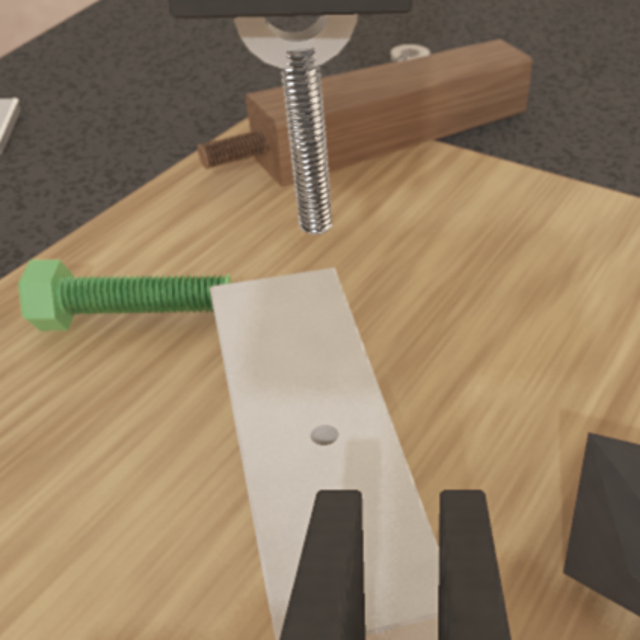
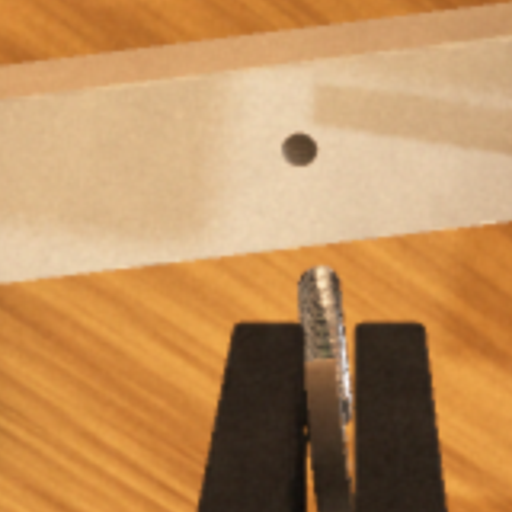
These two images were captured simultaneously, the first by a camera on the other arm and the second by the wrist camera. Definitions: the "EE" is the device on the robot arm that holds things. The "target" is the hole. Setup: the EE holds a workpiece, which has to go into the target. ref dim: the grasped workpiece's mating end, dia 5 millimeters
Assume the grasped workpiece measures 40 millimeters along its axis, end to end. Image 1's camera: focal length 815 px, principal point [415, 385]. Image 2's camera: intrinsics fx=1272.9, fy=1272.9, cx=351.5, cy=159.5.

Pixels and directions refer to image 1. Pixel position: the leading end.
[315, 226]
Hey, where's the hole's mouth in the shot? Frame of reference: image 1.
[324, 435]
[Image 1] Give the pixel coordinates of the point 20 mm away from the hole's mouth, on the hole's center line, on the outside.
[317, 358]
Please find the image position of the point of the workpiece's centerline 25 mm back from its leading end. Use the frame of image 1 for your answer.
[300, 60]
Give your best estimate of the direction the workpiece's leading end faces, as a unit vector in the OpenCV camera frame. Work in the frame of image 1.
[-0.01, 0.69, 0.72]
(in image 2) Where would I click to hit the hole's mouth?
[299, 150]
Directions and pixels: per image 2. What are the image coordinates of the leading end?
[319, 284]
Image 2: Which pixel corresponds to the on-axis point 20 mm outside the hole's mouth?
[297, 199]
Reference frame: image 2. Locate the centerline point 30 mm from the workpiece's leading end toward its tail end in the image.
[328, 430]
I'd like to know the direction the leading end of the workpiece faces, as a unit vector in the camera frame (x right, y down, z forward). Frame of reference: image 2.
[-0.05, -0.36, 0.93]
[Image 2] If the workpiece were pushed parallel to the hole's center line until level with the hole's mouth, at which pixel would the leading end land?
[319, 141]
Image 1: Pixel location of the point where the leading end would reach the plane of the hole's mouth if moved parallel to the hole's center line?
[333, 445]
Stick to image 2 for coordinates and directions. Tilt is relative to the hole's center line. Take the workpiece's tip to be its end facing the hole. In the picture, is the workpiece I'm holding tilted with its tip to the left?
Yes
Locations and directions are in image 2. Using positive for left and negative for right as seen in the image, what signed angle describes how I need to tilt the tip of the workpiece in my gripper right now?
-2°
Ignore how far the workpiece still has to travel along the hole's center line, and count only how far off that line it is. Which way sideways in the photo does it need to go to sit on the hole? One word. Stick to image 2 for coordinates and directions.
left
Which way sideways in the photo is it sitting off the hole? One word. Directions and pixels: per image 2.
right
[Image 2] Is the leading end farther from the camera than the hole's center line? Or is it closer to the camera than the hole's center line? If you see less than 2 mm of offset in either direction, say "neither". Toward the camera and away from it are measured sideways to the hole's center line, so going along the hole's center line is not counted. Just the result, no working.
neither
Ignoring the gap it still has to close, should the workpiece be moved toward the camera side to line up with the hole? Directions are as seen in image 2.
No
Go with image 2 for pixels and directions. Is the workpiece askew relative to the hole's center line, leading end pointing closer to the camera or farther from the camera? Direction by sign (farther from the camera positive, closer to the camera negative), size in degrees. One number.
-1
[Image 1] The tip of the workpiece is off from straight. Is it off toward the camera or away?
away
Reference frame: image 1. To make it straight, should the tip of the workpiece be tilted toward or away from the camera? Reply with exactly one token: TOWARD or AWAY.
TOWARD
